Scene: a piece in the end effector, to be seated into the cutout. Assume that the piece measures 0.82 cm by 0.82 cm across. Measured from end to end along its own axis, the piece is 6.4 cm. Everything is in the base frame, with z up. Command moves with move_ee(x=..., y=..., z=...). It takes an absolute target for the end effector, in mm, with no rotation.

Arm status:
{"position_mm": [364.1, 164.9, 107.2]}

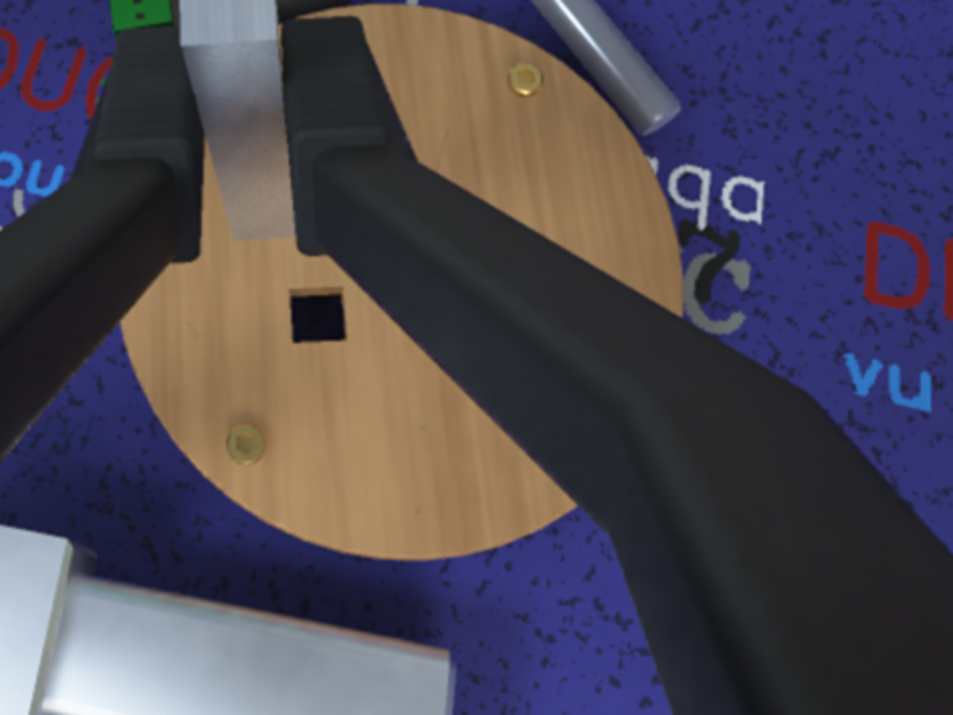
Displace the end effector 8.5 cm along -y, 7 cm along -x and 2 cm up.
move_ee(x=294.1, y=79.9, z=127.2)
